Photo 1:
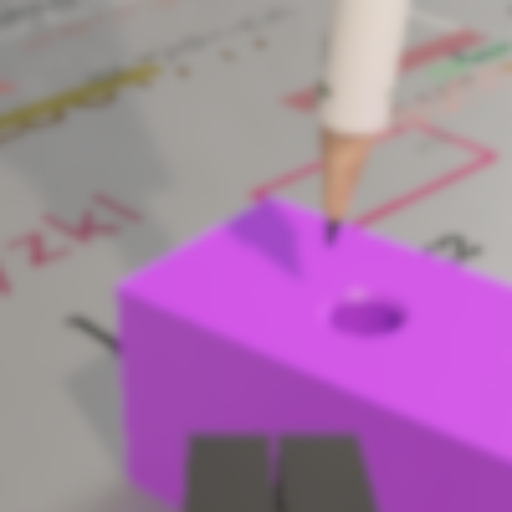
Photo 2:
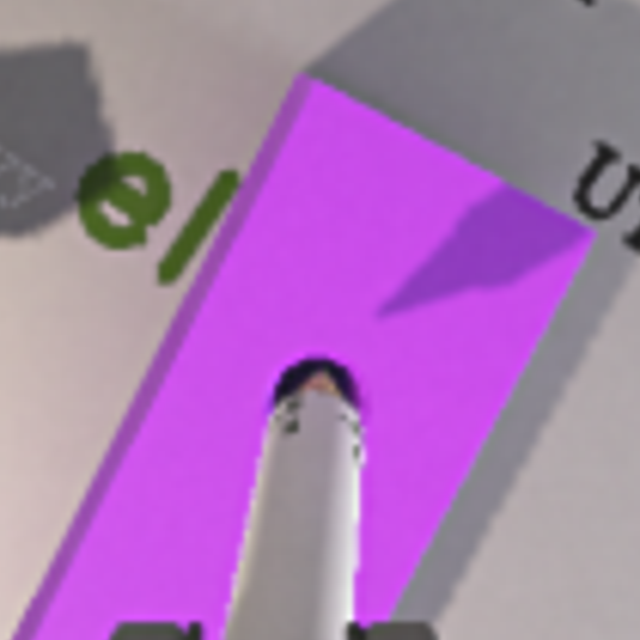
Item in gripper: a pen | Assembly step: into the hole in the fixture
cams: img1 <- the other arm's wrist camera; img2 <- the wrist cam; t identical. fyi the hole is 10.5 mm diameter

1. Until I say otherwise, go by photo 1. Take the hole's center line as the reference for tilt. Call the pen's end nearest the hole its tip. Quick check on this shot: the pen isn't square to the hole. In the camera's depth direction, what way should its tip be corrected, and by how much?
Toward the camera, 7.1°
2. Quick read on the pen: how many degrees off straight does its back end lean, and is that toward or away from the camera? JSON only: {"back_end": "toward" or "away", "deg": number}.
{"back_end": "toward", "deg": 7.1}
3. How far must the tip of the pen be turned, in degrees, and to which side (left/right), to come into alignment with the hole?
6.0 degrees, right
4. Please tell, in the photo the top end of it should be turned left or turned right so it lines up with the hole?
left
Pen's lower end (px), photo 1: x=329, y=245
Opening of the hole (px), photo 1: x=364, y=312
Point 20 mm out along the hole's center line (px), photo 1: x=370, y=186
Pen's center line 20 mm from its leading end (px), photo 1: x=348, y=124
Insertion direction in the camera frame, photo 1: [-0.01, 0.89, 0.46]
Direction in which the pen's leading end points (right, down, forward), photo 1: [-0.11, 0.82, 0.57]
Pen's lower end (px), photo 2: x=323, y=373
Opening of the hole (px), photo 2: x=317, y=403
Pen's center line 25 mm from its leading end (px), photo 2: x=312, y=449
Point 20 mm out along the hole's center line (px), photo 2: x=330, y=439
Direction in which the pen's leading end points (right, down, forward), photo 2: [0.00, -0.36, 0.93]
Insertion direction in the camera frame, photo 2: [-0.11, -0.24, 0.96]
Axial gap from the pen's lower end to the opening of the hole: 10.3 mm
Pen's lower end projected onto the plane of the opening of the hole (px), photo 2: x=316, y=357
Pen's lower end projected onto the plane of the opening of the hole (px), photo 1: x=327, y=309
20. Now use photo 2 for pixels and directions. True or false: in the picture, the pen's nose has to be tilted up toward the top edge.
False
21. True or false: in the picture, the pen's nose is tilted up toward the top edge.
True
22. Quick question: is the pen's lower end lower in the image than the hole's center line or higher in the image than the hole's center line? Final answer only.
Higher
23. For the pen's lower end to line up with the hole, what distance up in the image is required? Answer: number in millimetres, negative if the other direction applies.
-5.3
